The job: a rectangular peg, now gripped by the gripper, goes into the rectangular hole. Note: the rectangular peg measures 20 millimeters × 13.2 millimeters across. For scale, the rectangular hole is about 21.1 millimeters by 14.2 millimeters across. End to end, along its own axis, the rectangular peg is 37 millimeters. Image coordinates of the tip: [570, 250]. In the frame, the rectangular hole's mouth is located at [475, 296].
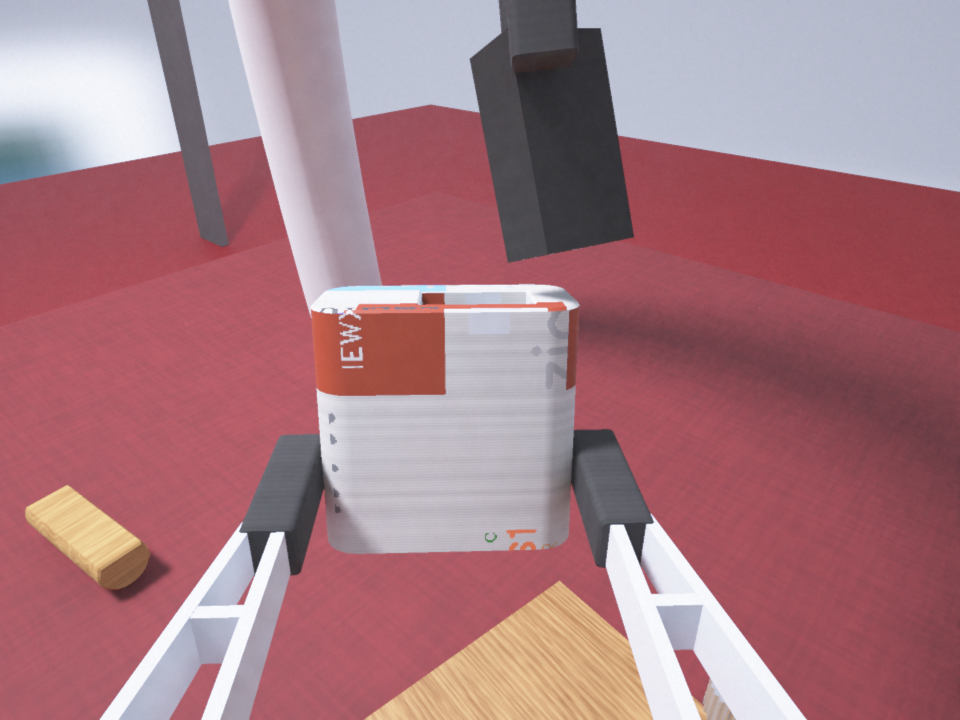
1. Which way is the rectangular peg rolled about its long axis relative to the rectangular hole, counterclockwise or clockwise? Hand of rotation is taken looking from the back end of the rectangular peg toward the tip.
Counterclockwise
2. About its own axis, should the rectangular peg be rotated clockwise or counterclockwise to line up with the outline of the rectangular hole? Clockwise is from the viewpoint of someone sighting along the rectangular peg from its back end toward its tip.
Clockwise
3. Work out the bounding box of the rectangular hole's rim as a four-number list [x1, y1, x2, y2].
[419, 289, 535, 304]
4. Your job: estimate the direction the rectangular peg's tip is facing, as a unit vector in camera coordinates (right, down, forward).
[0.19, 0.97, 0.14]
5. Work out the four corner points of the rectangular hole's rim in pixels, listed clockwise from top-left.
[421, 290], [526, 289], [535, 303], [419, 304]
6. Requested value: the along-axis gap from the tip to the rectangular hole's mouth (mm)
8.7 mm
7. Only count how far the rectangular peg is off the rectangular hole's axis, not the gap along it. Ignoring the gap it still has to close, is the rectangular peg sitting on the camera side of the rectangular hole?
No
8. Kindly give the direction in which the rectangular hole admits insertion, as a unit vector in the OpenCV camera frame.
[0.00, 0.96, 0.29]
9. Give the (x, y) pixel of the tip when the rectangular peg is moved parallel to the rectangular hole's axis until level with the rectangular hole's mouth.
[568, 295]
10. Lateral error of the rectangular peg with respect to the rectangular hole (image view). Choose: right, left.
Right
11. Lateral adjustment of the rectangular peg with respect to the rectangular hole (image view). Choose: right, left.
Left
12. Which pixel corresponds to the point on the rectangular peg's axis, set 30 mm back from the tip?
[541, 86]
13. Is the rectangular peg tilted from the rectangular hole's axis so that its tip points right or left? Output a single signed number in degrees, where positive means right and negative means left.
12
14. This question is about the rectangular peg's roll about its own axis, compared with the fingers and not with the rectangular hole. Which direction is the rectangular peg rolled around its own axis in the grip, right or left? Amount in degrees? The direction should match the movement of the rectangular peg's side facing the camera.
Right, 31°
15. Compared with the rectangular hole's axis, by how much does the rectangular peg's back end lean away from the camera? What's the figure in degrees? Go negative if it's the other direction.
8
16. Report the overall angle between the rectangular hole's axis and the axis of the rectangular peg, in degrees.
14°
